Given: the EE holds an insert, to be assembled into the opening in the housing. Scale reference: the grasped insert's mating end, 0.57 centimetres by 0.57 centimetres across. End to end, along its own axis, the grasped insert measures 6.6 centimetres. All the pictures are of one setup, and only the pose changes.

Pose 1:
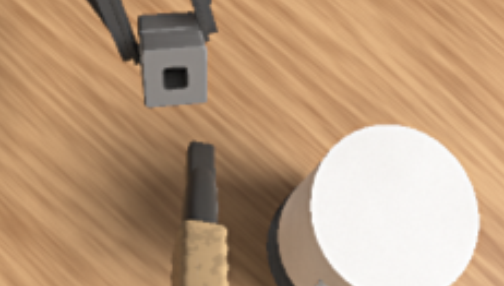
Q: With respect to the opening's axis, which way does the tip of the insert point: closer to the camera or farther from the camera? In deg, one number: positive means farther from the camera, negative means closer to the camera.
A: -1
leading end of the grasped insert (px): (200, 152)
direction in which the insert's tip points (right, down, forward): [-0.03, -0.60, 0.80]

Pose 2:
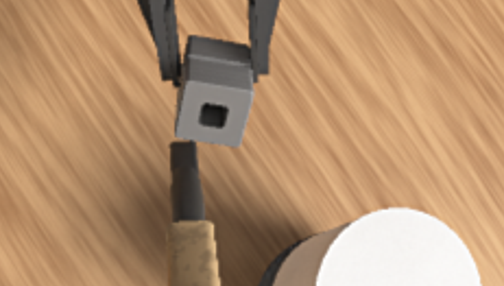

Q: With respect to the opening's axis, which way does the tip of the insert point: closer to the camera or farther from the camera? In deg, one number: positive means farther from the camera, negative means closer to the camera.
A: 0
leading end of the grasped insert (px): (183, 151)
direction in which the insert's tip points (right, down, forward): [-0.10, -0.60, 0.79]

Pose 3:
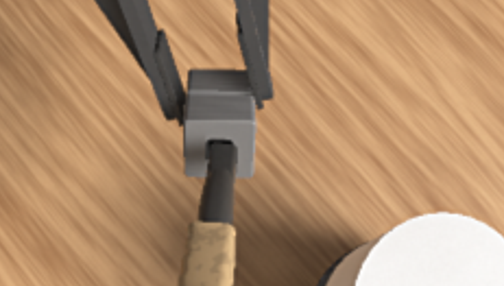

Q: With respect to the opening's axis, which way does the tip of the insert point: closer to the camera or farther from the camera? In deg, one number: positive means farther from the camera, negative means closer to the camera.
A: 0
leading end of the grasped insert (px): (224, 154)
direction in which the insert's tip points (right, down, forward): [0.07, -0.59, 0.81]

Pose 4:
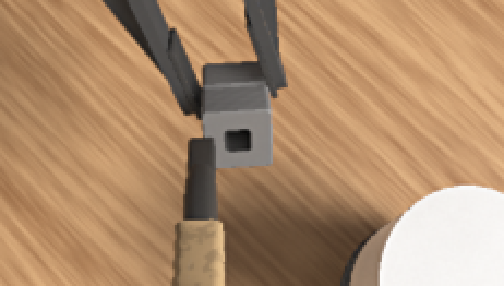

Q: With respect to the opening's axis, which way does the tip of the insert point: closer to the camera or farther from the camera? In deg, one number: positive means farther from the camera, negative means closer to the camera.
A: -2
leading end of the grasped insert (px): (202, 147)
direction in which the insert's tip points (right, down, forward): [-0.02, -0.62, 0.79]
